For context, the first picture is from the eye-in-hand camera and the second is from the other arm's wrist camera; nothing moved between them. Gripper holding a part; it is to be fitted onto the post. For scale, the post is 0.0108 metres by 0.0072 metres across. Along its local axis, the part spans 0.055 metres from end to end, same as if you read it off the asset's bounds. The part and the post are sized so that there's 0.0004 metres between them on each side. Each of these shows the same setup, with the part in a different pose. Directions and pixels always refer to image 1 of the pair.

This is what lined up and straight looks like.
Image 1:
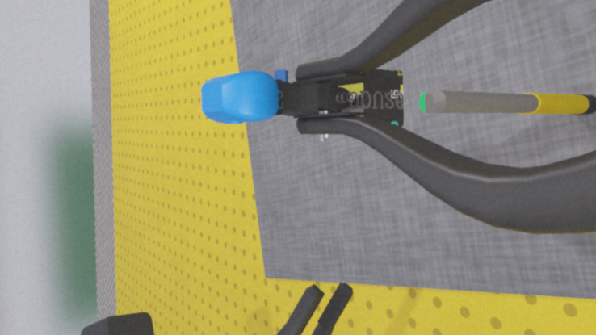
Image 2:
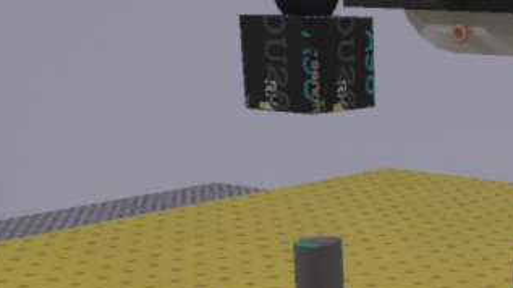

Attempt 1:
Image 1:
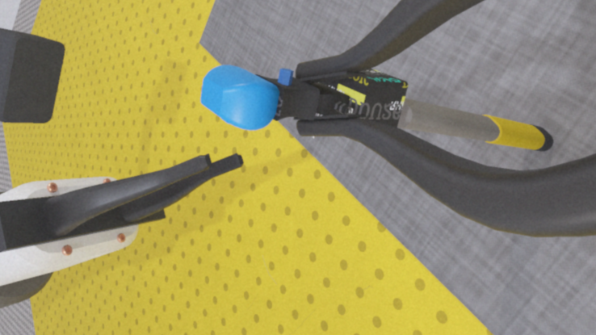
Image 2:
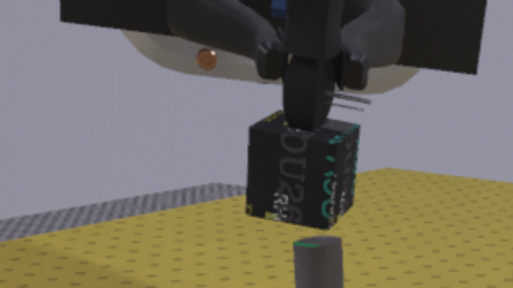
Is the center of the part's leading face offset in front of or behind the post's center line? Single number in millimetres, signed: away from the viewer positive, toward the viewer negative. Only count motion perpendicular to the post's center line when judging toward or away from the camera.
3.2

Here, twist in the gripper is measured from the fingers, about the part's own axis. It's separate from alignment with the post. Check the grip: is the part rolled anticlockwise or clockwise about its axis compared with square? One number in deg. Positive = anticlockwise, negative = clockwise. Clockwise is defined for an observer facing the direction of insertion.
-21

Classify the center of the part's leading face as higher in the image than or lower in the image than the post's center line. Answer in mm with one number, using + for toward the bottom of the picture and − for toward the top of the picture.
-2.5

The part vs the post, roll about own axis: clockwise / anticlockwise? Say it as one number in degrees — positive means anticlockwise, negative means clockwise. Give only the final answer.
23
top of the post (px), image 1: [398, 111]
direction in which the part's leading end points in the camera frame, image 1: [0.81, -0.03, 0.59]
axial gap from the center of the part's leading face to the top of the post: 6.5 mm

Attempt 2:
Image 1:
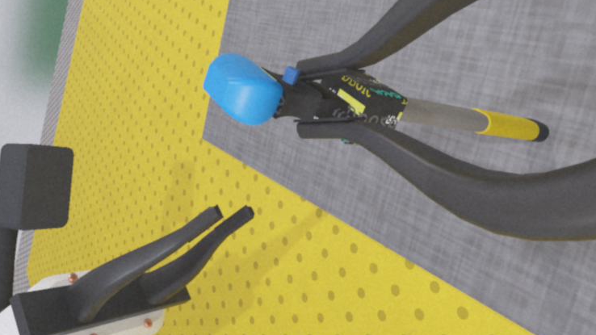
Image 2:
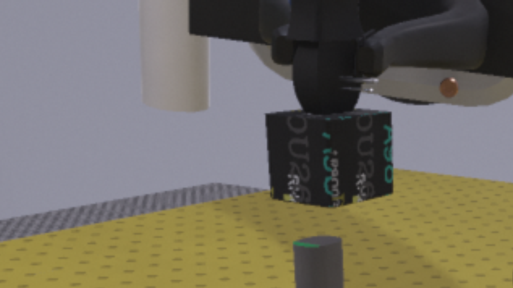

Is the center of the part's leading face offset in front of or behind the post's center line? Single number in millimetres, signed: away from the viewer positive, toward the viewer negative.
-5.2

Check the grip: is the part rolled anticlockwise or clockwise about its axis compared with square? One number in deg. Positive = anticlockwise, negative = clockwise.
-29

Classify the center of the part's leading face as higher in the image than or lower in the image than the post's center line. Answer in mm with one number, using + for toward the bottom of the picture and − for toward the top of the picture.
1.6

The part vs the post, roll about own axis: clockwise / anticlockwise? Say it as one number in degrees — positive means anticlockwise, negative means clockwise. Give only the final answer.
-3
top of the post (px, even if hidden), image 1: [380, 104]
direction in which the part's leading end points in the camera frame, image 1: [0.78, 0.07, 0.63]
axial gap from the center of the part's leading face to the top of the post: 7.8 mm

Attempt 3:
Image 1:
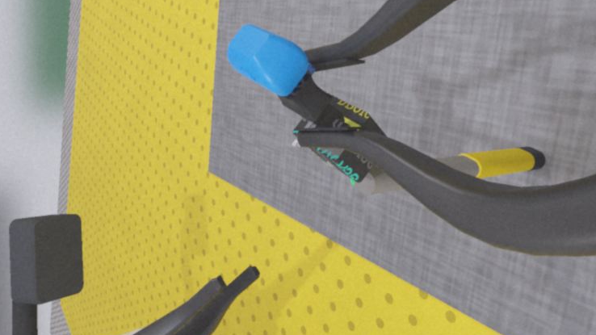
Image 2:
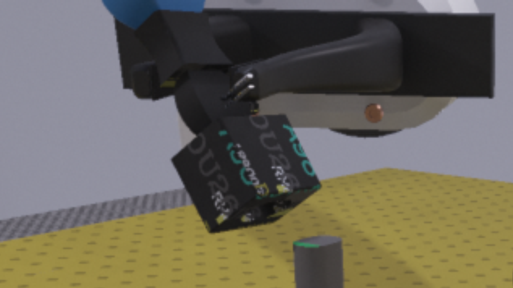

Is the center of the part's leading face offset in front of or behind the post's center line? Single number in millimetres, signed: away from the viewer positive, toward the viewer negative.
-2.8

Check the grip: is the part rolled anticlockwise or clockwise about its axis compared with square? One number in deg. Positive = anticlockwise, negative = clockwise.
-27

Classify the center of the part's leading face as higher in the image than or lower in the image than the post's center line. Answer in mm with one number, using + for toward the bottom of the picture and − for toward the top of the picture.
-10.0

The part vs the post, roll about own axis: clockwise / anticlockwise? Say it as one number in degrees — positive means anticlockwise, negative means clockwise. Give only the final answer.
1
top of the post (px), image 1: [362, 180]
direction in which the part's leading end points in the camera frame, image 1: [0.52, 0.46, 0.72]
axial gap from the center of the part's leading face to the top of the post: 5.1 mm
